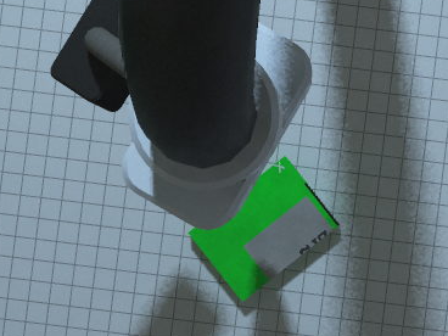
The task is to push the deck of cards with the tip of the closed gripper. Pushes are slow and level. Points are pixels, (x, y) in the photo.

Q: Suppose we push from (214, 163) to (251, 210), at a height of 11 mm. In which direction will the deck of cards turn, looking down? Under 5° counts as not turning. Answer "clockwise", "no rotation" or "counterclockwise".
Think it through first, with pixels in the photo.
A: In the photo, it goes mostly down.
The center of mass is at (264, 228).
The push's line passes through the center of mass.
Pushing down, through the center of mass, slides it with almost no turn.
Answer: no rotation
